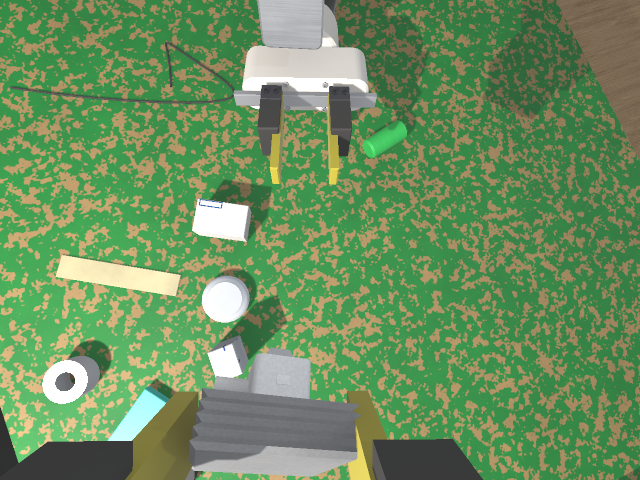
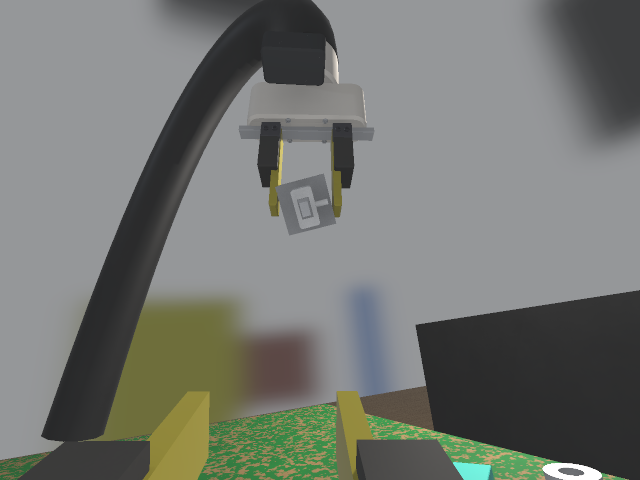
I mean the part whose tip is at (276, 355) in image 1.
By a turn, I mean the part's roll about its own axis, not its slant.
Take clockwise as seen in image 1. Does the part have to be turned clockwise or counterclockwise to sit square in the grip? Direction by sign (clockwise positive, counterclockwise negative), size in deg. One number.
-15

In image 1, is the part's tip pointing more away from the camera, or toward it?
away

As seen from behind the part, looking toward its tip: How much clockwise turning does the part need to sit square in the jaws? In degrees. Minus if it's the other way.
-15

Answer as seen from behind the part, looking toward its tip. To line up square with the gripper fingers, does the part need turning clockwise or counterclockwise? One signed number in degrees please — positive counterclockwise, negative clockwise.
15
